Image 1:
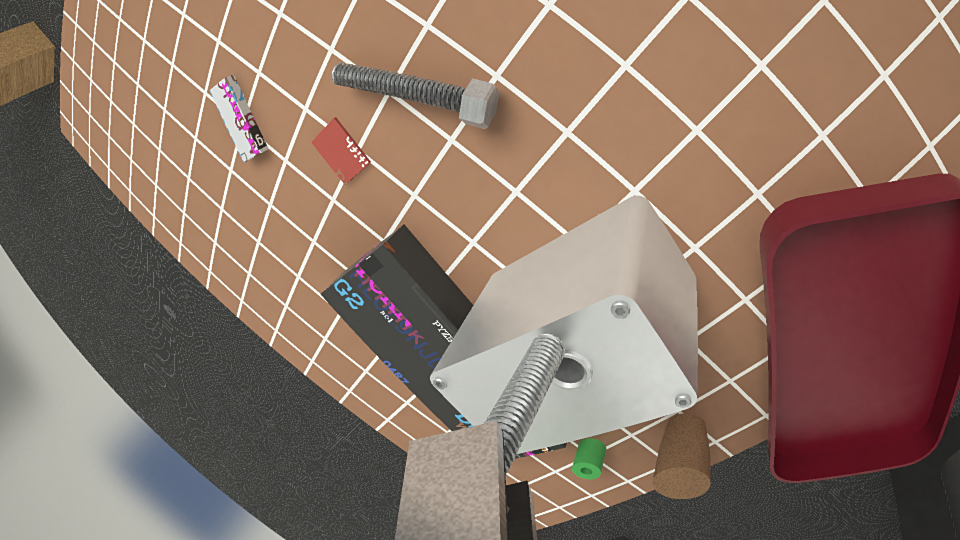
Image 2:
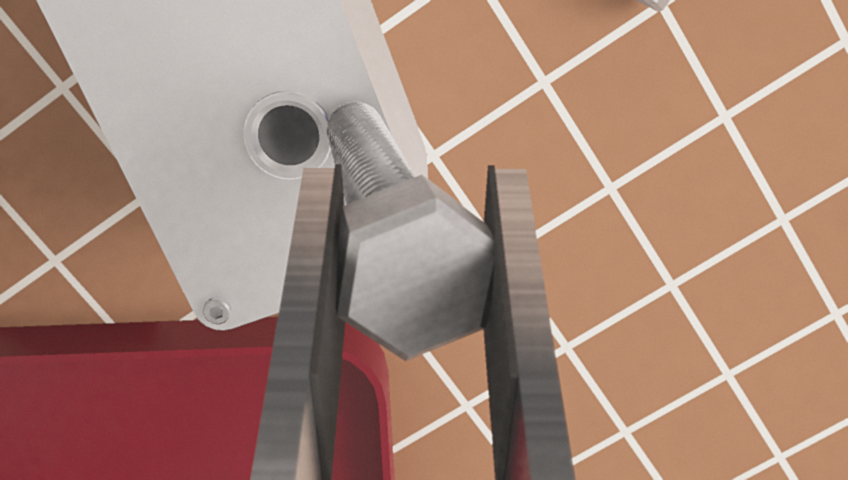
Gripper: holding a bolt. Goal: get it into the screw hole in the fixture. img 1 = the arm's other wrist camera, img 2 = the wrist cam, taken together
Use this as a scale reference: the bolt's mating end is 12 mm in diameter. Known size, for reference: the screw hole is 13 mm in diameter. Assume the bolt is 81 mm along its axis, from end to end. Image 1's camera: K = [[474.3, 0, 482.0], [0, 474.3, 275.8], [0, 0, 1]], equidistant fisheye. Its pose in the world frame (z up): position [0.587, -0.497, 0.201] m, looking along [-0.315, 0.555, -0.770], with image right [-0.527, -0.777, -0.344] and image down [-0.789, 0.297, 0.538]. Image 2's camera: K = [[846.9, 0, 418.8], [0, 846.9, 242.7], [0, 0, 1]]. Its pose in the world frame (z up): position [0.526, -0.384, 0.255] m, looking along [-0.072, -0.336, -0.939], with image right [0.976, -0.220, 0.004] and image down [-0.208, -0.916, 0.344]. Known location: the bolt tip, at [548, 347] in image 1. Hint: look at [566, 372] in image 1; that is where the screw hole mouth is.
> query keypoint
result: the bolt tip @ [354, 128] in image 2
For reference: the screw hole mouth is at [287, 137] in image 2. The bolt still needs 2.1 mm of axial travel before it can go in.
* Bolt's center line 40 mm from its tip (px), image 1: [509, 420]
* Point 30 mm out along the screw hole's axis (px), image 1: [545, 436]
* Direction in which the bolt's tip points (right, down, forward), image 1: [0.38, -0.39, 0.84]
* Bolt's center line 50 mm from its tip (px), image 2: [387, 205]
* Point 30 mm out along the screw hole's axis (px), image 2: [263, 175]
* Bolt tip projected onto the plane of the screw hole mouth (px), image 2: [355, 126]
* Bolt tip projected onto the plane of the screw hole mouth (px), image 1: [550, 343]

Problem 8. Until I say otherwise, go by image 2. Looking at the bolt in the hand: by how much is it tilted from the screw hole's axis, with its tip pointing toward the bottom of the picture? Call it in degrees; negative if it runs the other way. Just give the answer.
-1.1

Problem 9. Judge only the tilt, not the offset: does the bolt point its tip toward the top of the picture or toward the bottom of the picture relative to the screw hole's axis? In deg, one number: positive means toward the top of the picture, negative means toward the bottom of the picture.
1.1

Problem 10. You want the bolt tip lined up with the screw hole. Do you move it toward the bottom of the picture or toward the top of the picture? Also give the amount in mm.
Down, 2.2 mm

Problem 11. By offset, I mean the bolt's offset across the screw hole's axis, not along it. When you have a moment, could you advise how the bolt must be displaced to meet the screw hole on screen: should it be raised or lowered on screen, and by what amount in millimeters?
Lowered, 2.2 mm

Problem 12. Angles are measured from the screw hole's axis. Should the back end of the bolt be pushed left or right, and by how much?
Left, 9.6°

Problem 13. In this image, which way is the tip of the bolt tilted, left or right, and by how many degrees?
Left, 9.6 degrees
